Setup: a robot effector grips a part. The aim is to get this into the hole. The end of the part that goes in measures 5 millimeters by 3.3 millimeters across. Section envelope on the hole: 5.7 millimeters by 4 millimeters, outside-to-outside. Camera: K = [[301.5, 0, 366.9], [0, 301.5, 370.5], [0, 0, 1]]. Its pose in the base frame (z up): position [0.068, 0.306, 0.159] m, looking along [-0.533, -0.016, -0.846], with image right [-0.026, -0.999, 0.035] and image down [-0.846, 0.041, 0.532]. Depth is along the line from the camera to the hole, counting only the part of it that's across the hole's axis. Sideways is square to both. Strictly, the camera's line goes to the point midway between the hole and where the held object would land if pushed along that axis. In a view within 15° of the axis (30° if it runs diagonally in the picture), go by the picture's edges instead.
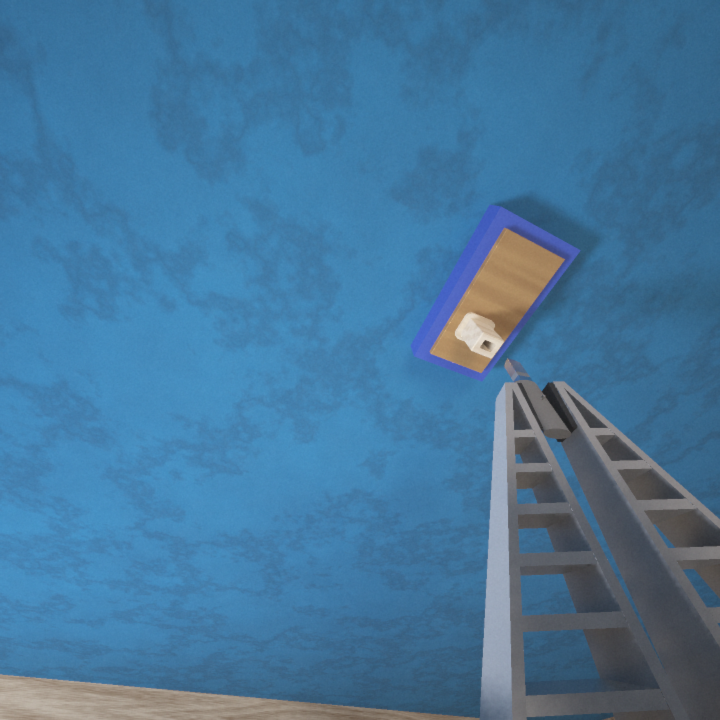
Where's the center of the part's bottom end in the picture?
(509, 360)
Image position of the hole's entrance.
(487, 346)
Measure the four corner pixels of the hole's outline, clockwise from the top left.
(484, 339), (496, 344), (490, 352), (479, 347)
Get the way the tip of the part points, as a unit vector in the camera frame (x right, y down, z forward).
[-0.02, -0.62, 0.78]
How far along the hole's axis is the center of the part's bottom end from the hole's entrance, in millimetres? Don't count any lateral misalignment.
9.7 mm
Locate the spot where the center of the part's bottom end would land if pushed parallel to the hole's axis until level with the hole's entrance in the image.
(499, 348)
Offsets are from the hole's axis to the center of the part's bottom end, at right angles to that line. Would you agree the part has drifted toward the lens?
No
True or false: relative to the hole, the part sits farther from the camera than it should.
True
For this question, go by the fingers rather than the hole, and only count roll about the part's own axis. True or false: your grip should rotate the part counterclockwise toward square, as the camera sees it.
True
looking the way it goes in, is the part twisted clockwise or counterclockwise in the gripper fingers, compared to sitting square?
clockwise
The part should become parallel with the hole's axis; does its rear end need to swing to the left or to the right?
right
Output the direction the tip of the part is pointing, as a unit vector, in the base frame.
[0.11, -0.02, -0.99]
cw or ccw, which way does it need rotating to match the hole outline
cw
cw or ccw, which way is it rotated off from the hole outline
ccw
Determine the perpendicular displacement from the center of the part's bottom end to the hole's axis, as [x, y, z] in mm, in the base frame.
[1.4, 4.9, 0.0]
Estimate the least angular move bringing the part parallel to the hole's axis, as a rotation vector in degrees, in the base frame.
[1, 6, 0]
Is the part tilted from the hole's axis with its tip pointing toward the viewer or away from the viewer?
toward
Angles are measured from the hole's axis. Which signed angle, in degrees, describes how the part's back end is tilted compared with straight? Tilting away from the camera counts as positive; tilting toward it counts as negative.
+4°
